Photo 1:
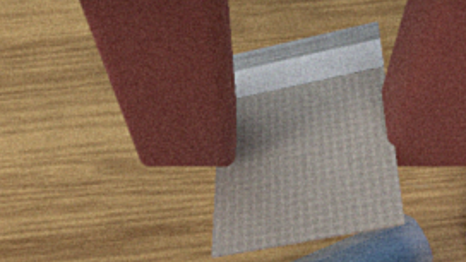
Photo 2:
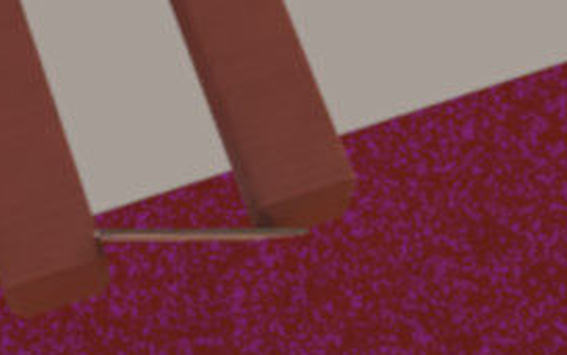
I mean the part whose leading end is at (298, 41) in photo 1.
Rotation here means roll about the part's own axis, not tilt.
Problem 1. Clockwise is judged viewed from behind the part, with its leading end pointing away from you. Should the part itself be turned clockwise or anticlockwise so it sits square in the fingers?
Clockwise

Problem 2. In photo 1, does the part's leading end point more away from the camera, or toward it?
Away
